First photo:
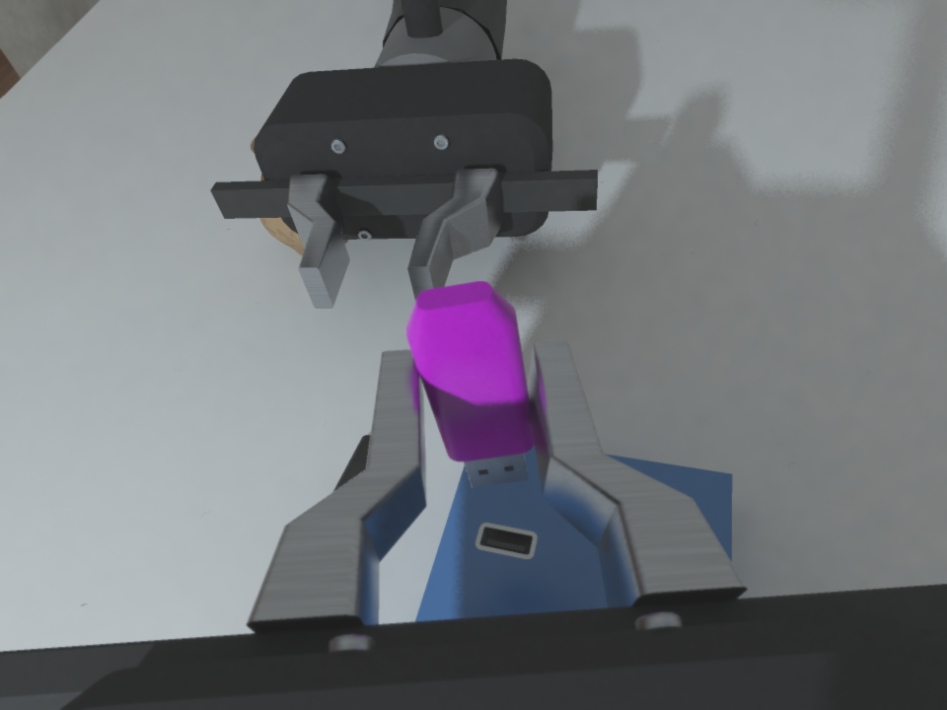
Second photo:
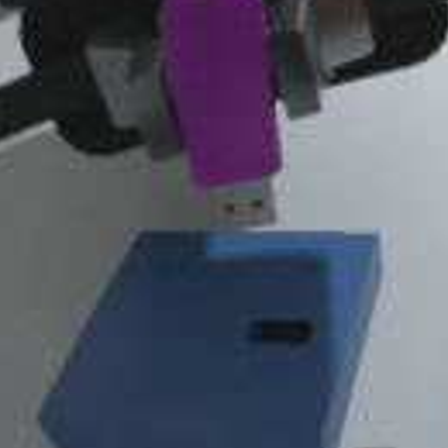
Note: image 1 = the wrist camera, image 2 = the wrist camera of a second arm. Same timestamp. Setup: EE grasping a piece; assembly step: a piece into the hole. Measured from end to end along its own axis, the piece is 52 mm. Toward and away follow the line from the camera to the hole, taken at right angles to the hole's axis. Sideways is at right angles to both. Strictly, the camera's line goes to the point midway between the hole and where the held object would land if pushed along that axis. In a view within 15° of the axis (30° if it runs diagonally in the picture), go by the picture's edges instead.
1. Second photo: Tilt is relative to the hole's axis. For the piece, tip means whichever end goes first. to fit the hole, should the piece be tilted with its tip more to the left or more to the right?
right
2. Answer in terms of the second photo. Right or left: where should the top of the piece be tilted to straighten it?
left
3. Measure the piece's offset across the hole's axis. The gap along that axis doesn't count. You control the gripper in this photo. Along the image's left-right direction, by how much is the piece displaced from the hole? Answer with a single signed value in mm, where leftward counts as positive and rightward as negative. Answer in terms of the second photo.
+1 mm
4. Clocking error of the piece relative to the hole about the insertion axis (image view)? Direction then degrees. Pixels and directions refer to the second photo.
CCW 19 deg
